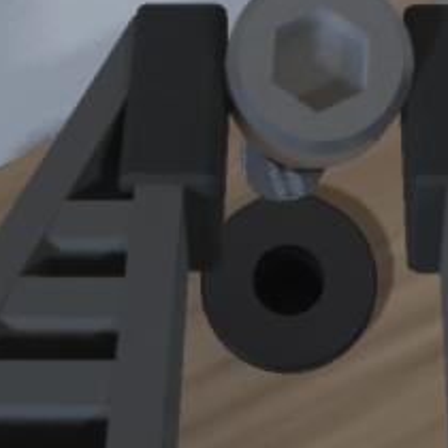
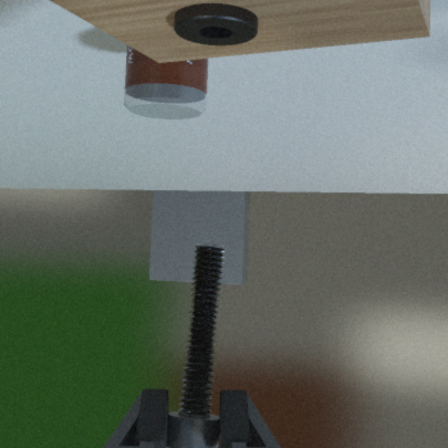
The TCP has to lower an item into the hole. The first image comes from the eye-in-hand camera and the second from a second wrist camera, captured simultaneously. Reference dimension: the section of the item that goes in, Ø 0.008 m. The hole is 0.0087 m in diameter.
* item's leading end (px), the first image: (281, 160)
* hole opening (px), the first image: (288, 279)
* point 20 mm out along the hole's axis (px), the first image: (289, 244)
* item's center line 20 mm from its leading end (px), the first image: (294, 126)
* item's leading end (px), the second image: (210, 245)
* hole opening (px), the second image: (215, 32)
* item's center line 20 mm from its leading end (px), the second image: (202, 327)
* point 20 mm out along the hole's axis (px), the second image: (212, 109)
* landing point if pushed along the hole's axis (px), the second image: (219, 33)
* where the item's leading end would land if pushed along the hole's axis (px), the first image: (281, 274)
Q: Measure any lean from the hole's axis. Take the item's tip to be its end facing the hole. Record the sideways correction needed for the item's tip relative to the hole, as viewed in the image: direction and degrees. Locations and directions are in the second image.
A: Left, 3°
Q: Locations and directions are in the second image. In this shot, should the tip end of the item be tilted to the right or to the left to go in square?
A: It should be tilted to the left.
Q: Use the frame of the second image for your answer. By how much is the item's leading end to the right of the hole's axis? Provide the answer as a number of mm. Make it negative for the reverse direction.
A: 0.9
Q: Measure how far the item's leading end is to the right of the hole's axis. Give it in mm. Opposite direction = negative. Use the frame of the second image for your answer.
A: 0.9
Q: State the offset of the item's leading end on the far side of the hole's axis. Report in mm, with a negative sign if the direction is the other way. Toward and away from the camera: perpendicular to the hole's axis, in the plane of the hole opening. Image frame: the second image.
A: 0.7
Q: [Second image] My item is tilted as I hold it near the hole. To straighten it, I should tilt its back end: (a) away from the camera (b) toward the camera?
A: a
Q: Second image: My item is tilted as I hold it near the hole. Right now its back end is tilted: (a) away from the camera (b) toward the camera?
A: b
